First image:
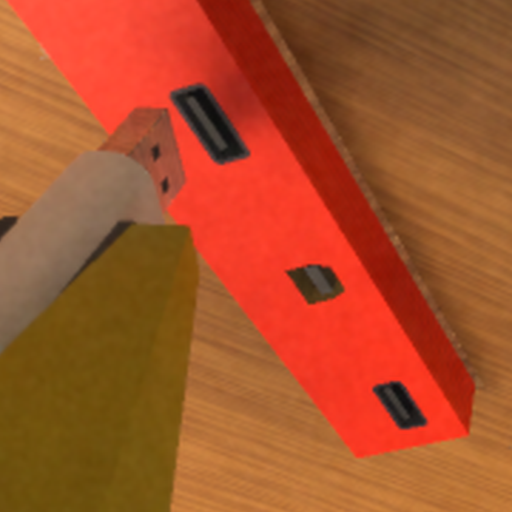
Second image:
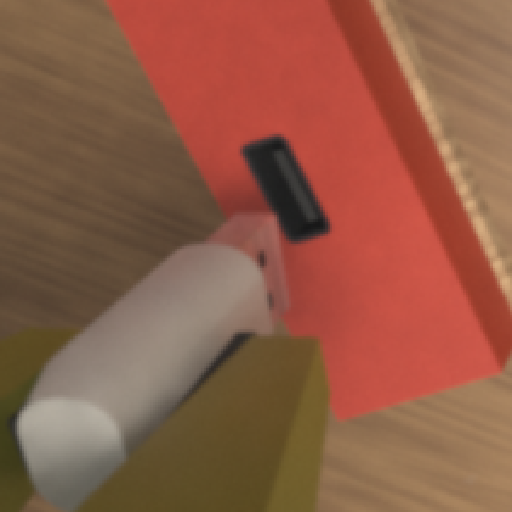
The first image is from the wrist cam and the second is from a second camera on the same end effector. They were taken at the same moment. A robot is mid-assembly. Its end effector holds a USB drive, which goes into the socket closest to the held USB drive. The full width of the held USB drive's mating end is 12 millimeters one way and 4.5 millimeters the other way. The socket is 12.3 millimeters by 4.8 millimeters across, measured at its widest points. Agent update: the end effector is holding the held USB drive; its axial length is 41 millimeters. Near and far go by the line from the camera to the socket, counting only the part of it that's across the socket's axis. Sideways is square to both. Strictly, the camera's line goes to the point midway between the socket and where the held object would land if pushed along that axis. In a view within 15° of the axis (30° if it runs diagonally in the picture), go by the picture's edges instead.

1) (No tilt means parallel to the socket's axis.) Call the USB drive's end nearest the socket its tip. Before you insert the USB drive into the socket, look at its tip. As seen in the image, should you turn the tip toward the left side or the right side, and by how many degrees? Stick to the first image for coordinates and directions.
The left side, 4 degrees

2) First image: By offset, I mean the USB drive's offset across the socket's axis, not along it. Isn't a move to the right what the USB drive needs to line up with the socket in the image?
Yes

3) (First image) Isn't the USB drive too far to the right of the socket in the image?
No

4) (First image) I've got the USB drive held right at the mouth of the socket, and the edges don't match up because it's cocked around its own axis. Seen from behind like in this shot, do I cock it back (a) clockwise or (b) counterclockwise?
b

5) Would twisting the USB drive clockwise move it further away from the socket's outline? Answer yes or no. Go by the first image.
Yes

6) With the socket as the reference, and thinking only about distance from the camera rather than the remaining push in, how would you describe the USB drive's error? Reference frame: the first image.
Closer to the camera than the target

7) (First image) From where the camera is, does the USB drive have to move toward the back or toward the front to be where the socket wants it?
back
